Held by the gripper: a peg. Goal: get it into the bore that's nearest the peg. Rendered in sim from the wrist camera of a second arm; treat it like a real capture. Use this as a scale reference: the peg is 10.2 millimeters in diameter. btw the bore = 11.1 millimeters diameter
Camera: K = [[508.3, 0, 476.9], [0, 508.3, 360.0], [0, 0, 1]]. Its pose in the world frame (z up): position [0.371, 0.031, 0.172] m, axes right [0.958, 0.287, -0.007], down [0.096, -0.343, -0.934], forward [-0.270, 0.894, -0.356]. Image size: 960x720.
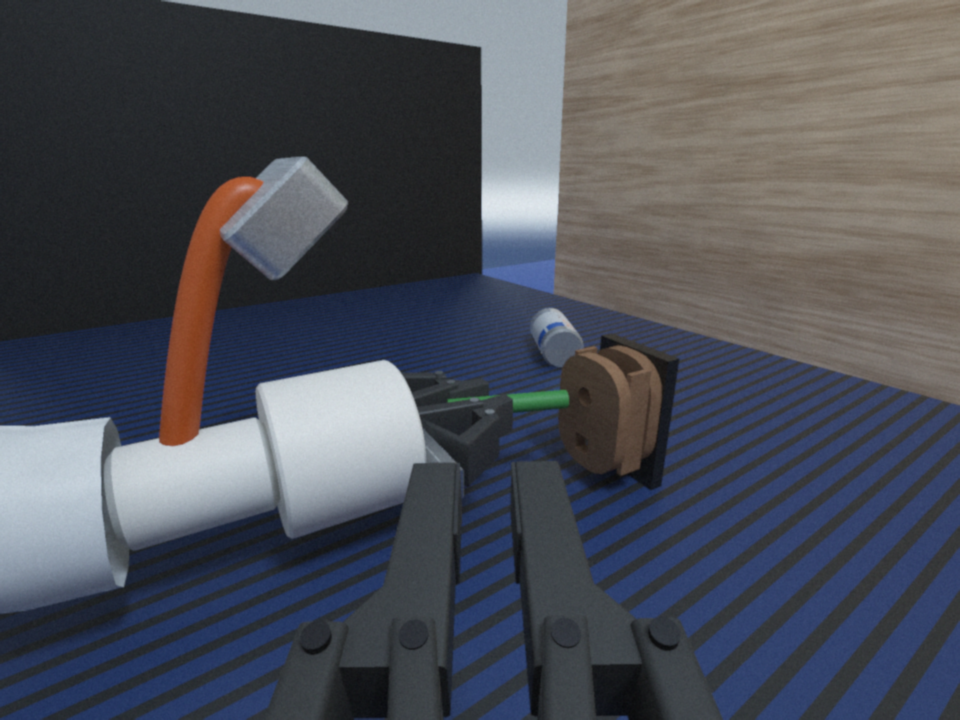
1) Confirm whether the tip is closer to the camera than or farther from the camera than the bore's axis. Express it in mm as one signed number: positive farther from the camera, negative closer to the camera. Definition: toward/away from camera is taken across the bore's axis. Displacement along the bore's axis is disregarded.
6.7
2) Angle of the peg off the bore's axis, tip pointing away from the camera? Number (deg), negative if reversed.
-15
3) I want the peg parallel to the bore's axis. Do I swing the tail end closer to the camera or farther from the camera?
Closer
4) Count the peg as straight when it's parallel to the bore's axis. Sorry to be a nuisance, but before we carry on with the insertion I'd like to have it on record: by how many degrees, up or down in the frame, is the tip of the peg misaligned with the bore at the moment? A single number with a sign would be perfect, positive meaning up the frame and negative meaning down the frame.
-10°
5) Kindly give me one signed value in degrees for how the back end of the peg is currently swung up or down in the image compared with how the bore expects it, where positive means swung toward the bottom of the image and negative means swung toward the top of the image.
-10°
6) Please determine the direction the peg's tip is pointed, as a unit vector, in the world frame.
[0.88, 0.47, -0.01]
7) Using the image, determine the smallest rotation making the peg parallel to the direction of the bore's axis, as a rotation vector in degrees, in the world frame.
[0, 0, 18]
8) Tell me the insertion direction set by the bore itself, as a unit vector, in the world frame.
[0.70, 0.72, 0.00]
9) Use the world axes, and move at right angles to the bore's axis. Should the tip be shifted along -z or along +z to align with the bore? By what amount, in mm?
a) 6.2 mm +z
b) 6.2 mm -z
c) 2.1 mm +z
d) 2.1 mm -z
c
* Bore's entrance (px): [584, 396]
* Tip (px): [565, 399]
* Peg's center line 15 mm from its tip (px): [539, 401]
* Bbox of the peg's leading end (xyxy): [562, 389, 569, 408]
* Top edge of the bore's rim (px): [581, 387]
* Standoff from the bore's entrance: 7.9 mm
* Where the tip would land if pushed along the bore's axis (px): [576, 396]
